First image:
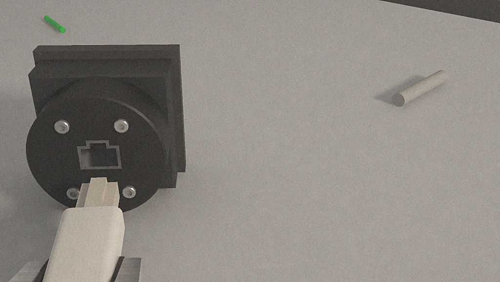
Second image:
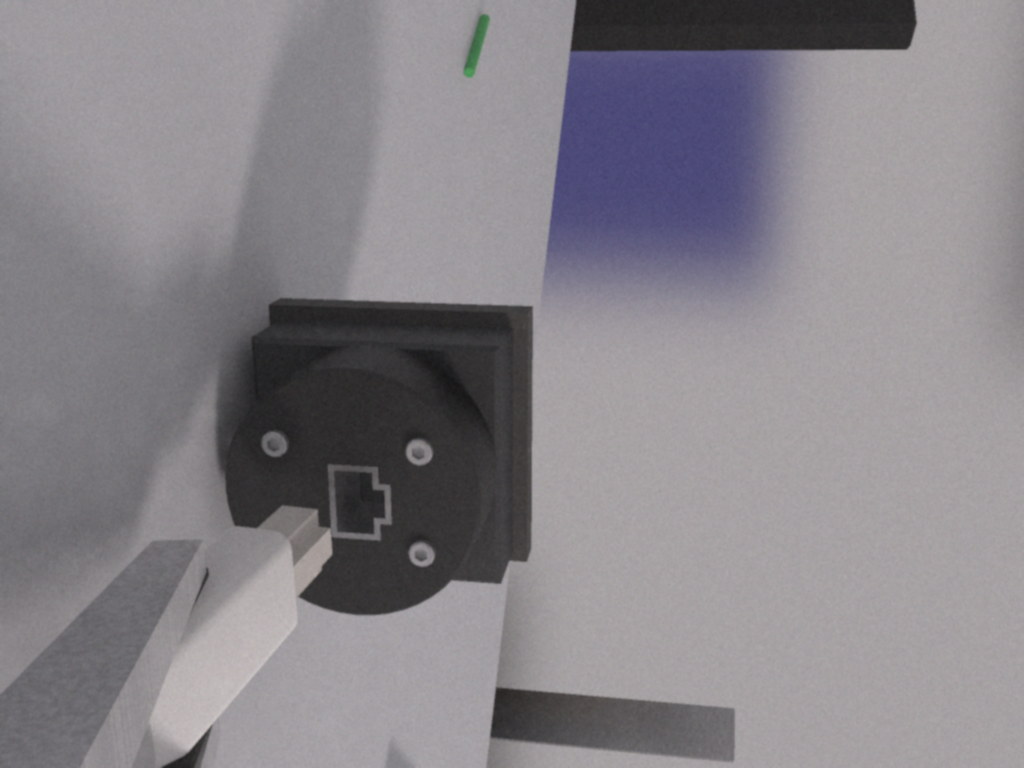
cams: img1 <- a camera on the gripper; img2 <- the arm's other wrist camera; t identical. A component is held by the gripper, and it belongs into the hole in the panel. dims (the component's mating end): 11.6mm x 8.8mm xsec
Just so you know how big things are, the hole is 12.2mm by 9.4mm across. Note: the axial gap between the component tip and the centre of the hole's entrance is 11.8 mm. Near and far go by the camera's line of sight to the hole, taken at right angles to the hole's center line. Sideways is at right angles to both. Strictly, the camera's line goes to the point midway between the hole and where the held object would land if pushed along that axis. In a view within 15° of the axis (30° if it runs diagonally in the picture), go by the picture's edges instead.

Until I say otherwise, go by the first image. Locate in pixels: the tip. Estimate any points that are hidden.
[101, 189]

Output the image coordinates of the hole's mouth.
[99, 157]

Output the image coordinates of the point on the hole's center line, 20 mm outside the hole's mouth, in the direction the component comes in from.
[87, 189]

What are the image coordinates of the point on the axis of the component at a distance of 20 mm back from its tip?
[92, 231]

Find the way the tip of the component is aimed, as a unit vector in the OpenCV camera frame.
[-0.09, -0.56, 0.82]

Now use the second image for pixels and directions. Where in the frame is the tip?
[302, 537]

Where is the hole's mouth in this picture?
[354, 502]

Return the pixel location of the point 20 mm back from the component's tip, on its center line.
[246, 593]

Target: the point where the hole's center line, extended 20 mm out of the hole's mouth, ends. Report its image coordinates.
[318, 548]

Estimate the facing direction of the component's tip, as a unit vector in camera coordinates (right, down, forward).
[0.25, -0.30, 0.92]

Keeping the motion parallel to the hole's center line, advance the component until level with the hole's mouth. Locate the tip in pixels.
[324, 510]

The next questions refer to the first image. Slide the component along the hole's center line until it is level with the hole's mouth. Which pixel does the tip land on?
[107, 171]

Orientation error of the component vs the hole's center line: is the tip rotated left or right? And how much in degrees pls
4° left

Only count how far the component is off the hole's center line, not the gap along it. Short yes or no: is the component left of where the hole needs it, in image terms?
No

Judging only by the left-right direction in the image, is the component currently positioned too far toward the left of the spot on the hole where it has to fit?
No

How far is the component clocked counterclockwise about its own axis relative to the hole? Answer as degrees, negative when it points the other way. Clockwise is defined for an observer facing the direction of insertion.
0

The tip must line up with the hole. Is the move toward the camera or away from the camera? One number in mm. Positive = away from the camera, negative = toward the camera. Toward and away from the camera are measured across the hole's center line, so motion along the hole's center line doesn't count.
-4.5

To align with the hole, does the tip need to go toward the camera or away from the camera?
toward

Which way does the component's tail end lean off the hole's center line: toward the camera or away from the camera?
away

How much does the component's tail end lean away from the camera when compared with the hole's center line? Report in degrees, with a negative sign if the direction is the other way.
4

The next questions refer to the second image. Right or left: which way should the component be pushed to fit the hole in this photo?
It should be pushed to the right.

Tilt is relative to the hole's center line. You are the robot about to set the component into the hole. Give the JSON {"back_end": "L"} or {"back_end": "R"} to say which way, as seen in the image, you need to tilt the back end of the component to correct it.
{"back_end": "R"}

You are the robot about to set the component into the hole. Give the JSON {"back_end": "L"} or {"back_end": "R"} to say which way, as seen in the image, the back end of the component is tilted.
{"back_end": "L"}
